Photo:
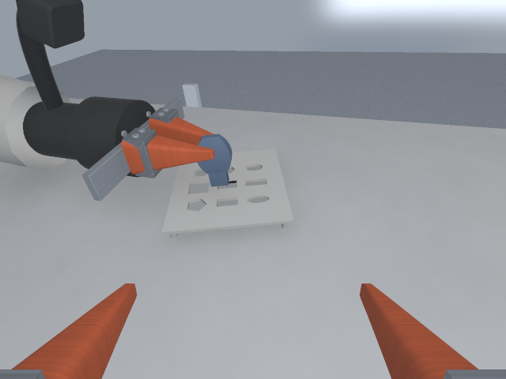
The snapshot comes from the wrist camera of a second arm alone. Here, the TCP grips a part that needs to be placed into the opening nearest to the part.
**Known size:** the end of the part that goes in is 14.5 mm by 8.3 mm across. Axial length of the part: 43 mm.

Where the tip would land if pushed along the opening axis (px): (220, 184)
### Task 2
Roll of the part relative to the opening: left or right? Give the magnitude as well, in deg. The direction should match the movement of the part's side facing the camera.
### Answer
4.3° left
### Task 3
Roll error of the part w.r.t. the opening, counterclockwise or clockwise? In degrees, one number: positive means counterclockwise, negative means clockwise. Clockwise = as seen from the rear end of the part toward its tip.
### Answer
-4.3
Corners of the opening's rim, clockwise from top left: (218, 182), (236, 180), (237, 187), (217, 189)
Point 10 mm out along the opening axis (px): (226, 174)
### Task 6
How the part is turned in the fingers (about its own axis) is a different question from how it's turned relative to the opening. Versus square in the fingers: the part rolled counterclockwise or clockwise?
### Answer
Counterclockwise
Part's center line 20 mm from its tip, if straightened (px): (217, 163)
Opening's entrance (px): (227, 184)
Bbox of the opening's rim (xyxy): [217, 180, 237, 189]
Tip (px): (220, 183)
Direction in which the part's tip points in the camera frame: [0.11, 0.83, 0.55]
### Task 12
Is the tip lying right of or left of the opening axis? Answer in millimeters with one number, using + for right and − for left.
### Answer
-5.7
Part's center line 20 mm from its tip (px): (216, 162)
